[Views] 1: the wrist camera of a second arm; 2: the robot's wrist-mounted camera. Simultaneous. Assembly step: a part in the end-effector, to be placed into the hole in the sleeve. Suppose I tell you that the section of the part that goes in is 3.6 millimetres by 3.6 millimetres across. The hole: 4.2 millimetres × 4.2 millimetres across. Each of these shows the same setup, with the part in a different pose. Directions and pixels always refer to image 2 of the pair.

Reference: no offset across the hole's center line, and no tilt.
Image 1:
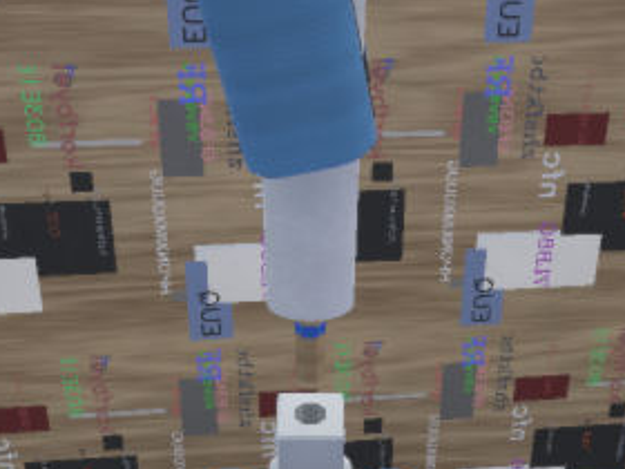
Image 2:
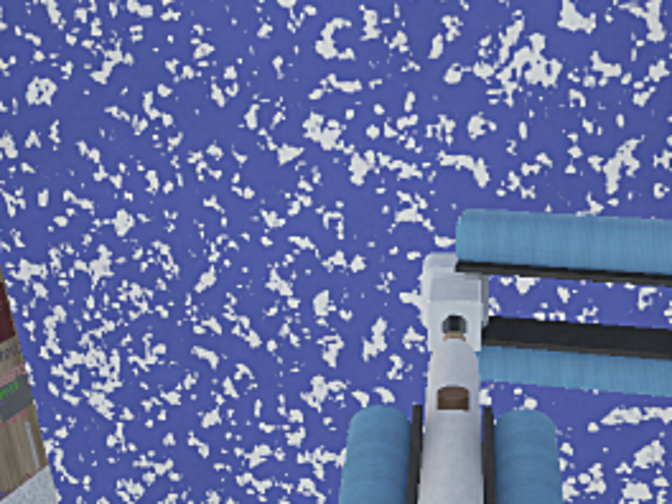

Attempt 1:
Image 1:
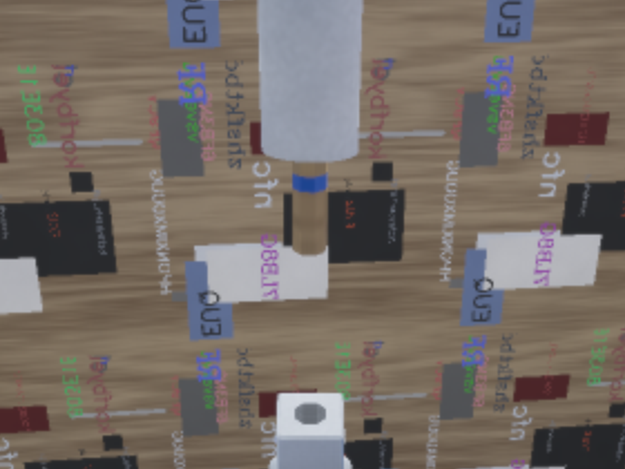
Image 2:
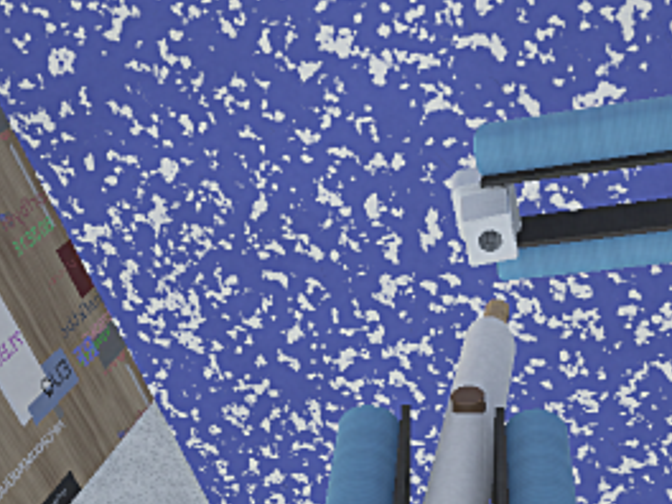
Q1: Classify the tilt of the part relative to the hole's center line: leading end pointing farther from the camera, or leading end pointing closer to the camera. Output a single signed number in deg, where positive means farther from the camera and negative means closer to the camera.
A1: -1

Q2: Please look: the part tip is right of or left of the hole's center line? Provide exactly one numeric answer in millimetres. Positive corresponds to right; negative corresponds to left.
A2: 0

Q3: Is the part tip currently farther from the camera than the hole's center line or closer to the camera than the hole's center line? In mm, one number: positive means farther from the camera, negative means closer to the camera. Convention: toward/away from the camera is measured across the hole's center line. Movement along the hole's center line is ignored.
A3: 0
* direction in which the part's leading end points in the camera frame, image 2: [0.17, -0.49, 0.86]

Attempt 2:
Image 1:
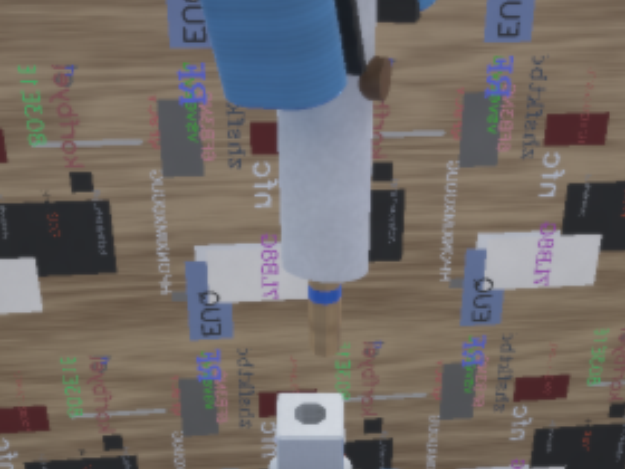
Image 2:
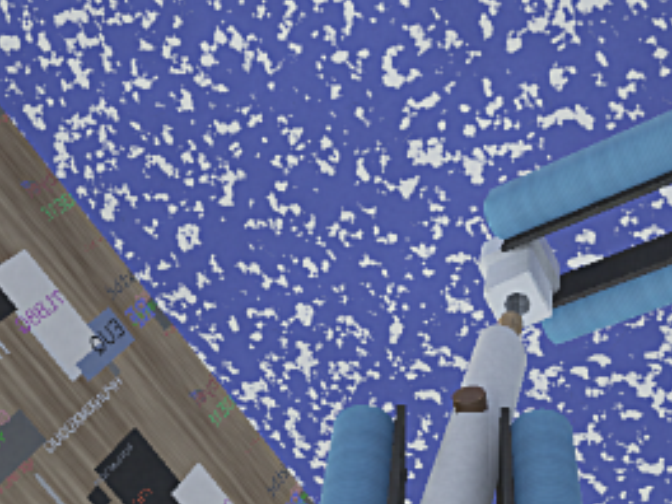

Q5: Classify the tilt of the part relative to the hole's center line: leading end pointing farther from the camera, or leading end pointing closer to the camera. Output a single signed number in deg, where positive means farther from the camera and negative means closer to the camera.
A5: -4

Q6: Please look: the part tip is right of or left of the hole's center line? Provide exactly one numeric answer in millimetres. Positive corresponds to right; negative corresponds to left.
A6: -1

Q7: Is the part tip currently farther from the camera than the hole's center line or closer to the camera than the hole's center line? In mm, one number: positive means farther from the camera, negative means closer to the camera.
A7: -2
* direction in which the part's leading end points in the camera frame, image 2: [0.21, -0.43, 0.88]

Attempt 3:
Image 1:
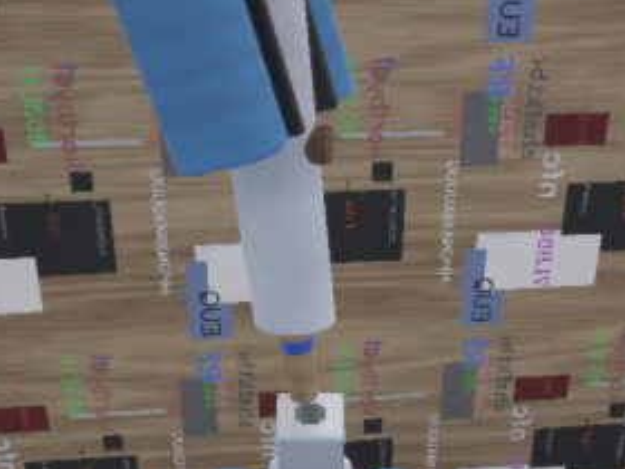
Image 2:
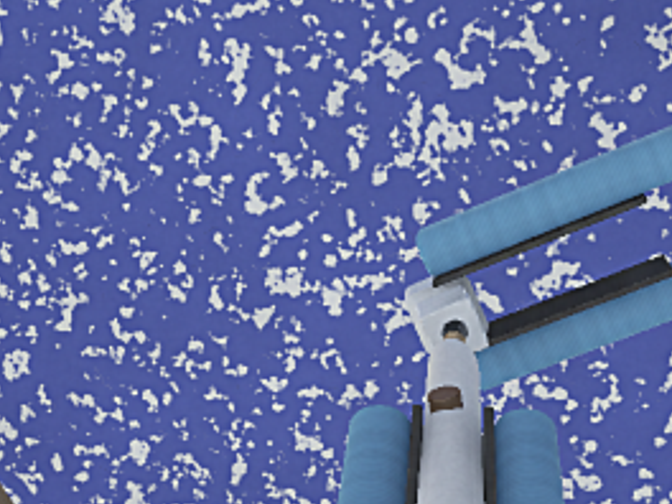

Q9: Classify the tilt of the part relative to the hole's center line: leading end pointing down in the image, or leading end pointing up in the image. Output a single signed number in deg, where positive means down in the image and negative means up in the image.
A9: -9

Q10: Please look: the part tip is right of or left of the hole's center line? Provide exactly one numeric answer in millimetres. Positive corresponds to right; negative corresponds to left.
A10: 0

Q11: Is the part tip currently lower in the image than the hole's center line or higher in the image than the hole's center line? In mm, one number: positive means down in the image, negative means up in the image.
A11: 1
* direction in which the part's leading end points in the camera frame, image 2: [0.04, -0.33, 0.94]

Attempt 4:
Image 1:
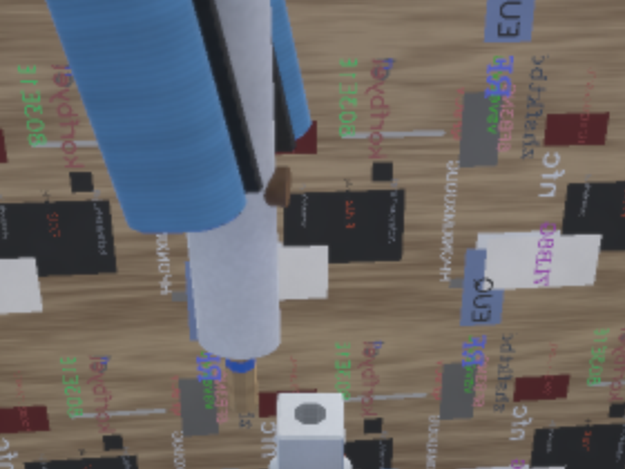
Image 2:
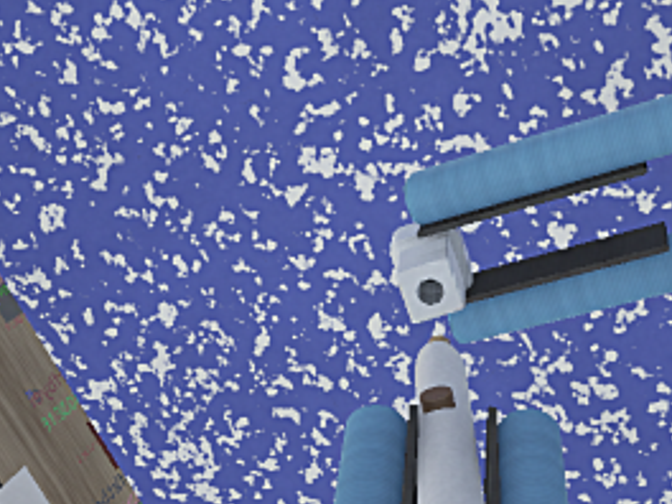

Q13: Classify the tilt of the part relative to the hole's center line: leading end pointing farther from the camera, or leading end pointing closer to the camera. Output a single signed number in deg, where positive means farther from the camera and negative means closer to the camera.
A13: 1

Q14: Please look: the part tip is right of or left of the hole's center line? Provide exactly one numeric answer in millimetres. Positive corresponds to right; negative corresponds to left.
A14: 2

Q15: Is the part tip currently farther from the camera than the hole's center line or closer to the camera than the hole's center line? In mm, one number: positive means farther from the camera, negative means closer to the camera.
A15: 9
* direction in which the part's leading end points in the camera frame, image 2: [0.00, -0.32, 0.95]
